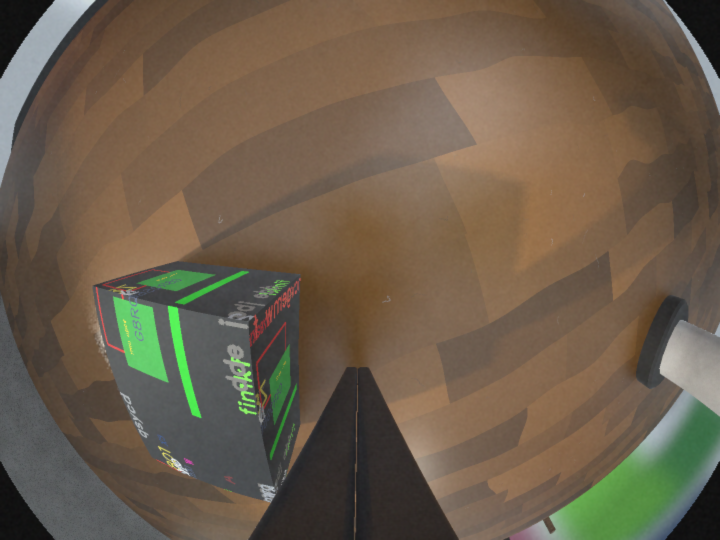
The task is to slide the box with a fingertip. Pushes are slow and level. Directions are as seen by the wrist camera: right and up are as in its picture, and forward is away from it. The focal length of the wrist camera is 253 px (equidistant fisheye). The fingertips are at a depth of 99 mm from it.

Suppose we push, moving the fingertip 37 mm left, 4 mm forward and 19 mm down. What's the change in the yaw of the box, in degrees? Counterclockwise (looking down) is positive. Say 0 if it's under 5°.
-22
